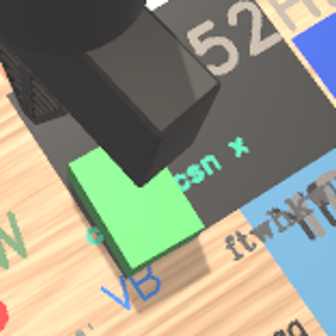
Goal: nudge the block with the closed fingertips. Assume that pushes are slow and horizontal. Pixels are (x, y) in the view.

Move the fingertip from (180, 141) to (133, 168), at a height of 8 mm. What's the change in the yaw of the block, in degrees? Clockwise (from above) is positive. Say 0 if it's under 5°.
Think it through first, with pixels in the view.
In the view, it goes mostly left.
The center of mass is at (133, 200).
The push's line passes above the center of mass.
Pushing left, above the center of mass, turns it counterclockwise.
Answer: -23
